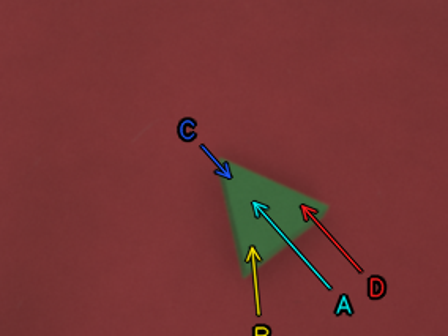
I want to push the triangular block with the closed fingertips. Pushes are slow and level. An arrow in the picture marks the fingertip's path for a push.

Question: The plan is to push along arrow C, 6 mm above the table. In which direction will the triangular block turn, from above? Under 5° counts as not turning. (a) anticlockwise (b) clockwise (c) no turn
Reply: c
